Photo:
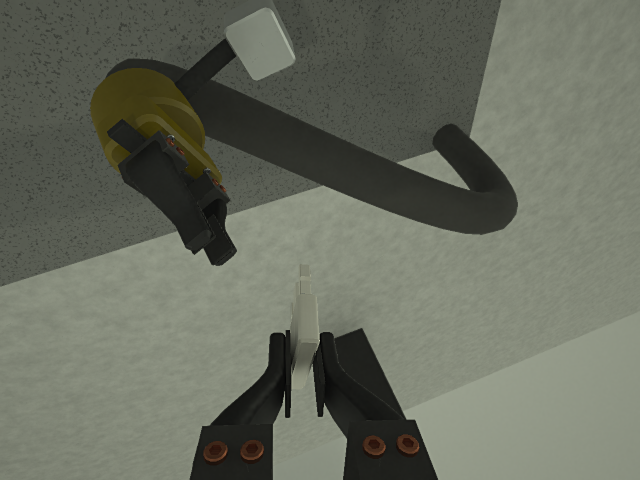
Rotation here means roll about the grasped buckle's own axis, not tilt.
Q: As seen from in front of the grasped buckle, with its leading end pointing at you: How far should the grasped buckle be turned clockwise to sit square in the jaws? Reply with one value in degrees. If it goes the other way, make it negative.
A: 6.0

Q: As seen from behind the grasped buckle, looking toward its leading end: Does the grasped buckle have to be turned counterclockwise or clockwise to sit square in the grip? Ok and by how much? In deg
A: 6.0° counterclockwise

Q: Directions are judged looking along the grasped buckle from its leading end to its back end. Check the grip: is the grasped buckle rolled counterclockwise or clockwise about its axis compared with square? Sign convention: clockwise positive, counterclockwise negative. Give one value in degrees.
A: -6.0

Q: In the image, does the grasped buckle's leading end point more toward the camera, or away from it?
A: away
